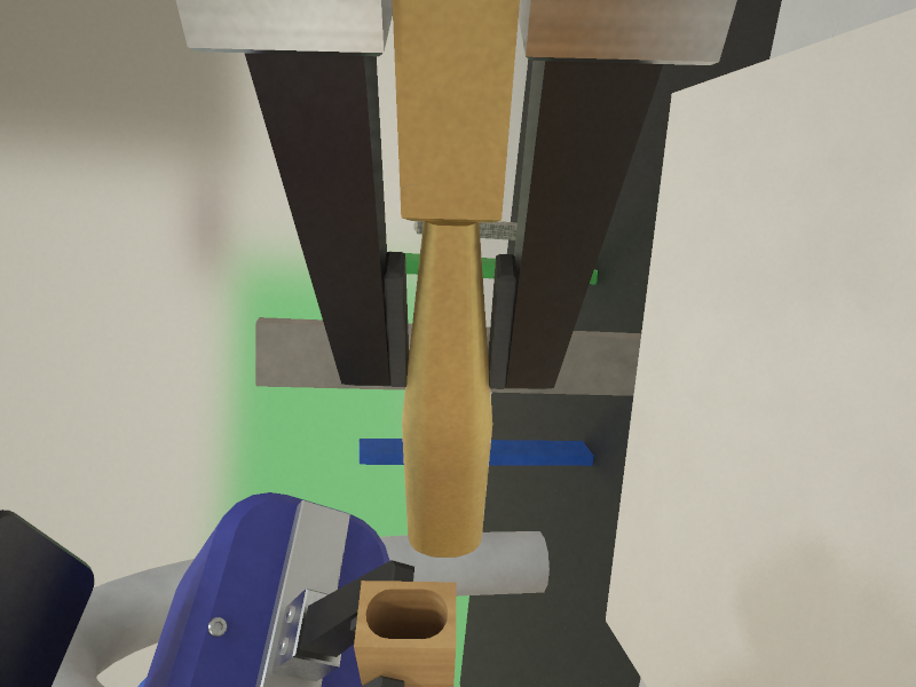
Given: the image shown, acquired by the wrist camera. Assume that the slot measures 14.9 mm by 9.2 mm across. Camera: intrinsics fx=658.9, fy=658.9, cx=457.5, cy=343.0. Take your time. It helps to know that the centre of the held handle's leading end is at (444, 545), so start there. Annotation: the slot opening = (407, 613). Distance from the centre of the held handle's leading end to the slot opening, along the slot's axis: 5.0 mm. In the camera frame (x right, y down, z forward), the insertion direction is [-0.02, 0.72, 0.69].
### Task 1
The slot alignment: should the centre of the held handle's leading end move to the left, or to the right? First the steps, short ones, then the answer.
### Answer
Leading end at (444, 545), slot at (407, 613)
Gap along the axis ≈ 5.0 mm
Pushed straight in, it lands at (444, 559)
Its miss has a component of 38.4 px to the right
Scale that way ≈ 5.32 px/mm
Offset = 38.4 / 5.32 = 7.2 mm
Answer: left
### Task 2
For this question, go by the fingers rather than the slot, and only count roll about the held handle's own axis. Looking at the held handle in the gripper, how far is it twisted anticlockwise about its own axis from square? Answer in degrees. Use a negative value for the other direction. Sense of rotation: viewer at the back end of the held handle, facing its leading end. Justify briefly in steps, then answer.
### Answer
Across its leading end, its midline runs from (423, 545) to (466, 546)
Square in the fingers, that would run from (423, 545) to (466, 546)
So it's rolled about 0°
Answer: 0
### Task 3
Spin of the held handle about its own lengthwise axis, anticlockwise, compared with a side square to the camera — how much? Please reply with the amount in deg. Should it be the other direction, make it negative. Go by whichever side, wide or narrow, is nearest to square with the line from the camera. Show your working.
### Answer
Across its leading end, its midline runs from (423, 545) to (466, 546)
Square to the camera, that would run from (423, 545) to (466, 546)
So it's rolled about 0°
Answer: 0
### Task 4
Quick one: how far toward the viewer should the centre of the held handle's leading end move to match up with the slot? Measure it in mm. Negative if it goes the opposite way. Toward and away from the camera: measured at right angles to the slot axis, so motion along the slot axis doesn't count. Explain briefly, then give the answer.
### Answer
Leading end at (444, 545), slot at (407, 613)
Gap along the axis ≈ 5.0 mm
Pushed straight in, it lands at (444, 559)
Its miss has a component of 52.8 px away from the viewer
Scale that way ≈ 5.08 px/mm
Offset = 52.8 / 5.08 = 10.4 mm
Answer: 10.4
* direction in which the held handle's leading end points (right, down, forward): [-0.02, 0.72, 0.69]
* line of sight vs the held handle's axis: 29°
